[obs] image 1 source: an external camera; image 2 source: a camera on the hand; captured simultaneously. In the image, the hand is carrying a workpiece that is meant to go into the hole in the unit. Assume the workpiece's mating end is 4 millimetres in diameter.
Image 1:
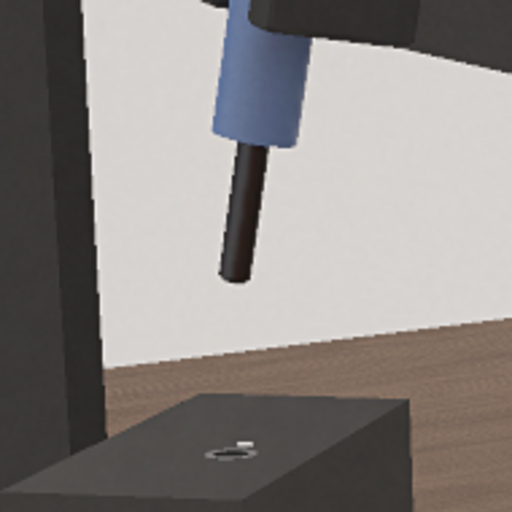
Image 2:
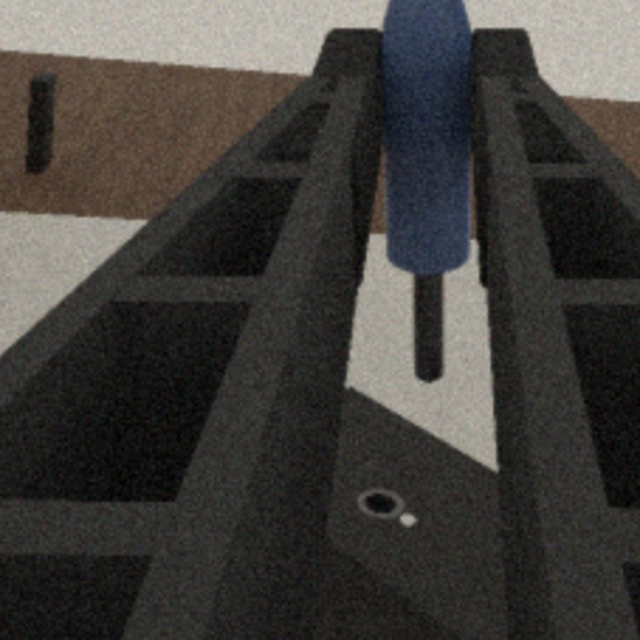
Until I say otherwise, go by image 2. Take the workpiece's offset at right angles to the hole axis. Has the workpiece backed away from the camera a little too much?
No
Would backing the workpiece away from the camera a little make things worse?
No
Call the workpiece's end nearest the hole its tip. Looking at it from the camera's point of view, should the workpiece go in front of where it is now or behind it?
behind
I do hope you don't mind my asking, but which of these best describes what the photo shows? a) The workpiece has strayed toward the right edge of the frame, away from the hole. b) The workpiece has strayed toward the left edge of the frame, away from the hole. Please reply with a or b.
a
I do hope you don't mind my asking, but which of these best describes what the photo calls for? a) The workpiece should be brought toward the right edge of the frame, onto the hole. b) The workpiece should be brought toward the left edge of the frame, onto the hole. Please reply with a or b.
b
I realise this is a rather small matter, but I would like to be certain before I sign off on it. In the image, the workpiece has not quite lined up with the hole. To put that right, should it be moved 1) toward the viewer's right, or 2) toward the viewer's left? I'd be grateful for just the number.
2
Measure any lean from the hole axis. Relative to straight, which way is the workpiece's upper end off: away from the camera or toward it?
Its upper end is off toward the camera.
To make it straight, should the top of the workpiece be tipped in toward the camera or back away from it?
It should be tipped 9 degrees back away from the camera.
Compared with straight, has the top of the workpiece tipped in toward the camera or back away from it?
It has tipped 9 degrees in toward the camera.
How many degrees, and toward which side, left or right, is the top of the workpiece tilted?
6 degrees, left
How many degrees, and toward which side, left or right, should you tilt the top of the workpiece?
6 degrees, right
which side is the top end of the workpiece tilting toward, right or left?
left
